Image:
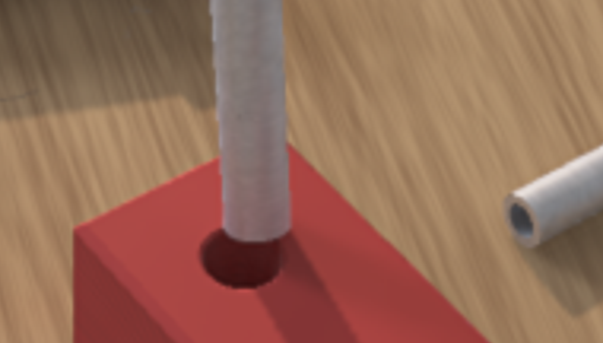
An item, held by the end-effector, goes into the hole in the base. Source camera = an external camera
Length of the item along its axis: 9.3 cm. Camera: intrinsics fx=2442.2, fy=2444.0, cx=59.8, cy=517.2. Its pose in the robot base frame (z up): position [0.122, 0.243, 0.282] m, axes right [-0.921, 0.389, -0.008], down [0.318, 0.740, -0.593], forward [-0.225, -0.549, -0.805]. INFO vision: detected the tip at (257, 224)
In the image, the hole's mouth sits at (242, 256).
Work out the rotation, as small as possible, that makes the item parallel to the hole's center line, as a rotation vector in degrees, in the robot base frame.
[-17, 2, 0]
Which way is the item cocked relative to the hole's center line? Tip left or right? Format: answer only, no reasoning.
right
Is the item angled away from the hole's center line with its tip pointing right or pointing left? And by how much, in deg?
right, 7°
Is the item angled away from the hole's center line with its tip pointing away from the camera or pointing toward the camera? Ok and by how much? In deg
toward, 16°
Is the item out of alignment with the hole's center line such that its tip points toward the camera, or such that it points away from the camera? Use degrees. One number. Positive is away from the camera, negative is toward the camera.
-16
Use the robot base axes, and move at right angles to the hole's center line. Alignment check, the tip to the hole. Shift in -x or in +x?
+x
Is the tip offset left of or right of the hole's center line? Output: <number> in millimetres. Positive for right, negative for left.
1.7
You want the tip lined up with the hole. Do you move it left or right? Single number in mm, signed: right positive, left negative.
-1.7
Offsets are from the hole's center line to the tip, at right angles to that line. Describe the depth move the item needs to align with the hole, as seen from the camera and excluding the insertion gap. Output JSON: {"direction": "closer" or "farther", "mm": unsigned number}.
{"direction": "closer", "mm": 4.6}
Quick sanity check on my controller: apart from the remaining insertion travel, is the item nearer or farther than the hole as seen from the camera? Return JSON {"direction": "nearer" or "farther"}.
{"direction": "farther"}
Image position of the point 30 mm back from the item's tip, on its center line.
(247, 19)
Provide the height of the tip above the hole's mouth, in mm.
1.5 mm
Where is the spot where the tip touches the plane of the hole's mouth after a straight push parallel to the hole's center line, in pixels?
(256, 232)
